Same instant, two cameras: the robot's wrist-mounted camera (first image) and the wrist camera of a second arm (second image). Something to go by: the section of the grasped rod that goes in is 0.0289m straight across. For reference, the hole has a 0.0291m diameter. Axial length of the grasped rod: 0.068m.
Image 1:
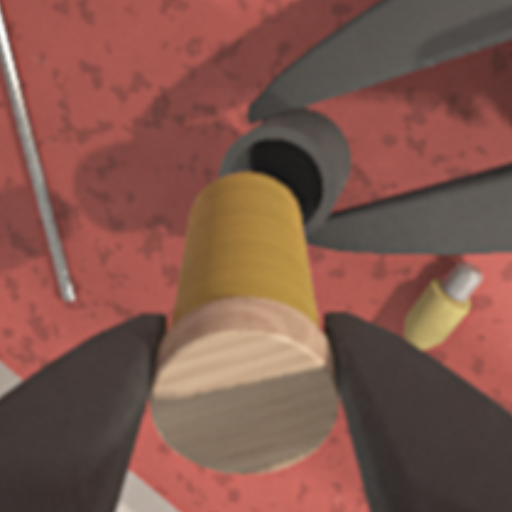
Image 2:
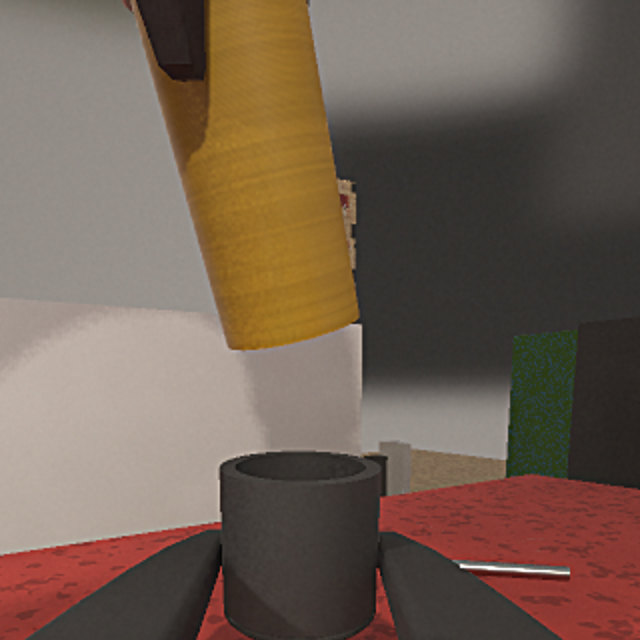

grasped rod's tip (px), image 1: (244, 224)
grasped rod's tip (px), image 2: (292, 329)
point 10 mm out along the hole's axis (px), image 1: (267, 195)
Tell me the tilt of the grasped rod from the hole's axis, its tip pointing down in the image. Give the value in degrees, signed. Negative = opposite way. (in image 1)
-8
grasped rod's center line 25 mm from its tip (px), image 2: (263, 200)
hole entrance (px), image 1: (275, 186)
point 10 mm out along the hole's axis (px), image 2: (300, 421)
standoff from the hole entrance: 29.4 mm
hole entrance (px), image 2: (300, 465)
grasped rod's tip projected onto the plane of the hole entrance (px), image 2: (292, 464)
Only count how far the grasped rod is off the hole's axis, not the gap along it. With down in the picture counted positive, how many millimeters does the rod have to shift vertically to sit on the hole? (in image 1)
-2.2 mm
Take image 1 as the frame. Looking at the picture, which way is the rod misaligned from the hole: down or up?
Down
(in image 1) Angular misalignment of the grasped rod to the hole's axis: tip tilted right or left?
left
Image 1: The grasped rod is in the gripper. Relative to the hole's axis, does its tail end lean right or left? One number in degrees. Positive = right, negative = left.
16
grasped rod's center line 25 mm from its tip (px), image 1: (244, 275)
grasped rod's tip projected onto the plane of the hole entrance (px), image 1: (272, 193)
